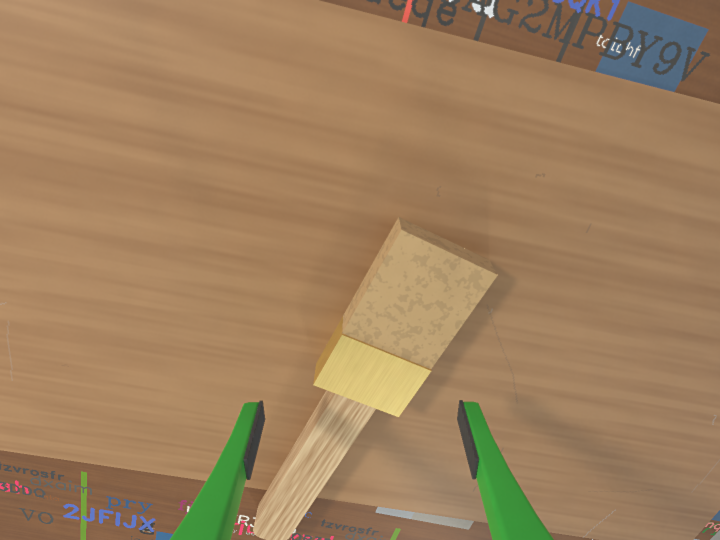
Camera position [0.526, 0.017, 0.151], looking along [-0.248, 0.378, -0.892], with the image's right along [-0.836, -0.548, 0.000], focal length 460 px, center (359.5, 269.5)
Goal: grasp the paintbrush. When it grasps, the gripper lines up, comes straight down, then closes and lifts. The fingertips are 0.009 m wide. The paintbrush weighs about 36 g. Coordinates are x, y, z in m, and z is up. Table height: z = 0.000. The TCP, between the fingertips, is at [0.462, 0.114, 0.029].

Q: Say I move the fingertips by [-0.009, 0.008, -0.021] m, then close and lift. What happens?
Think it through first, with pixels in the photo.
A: Open fingertips: [285, 393] and [453, 392]
Their height above the table: 0.008 m
Way in: clear.
The fingers overlap it by 0.005 m from their tips.
Width at the pads: 0.034 m
Once gripped, the pads press on it about 20° from head-on.
Weight: about 36 g
Center of mass: [356, 390], 0.005 m horizontally from the middle of where it's gripped
The pads can hold that.
Answer: It's held firmly, and lifts cleanly.
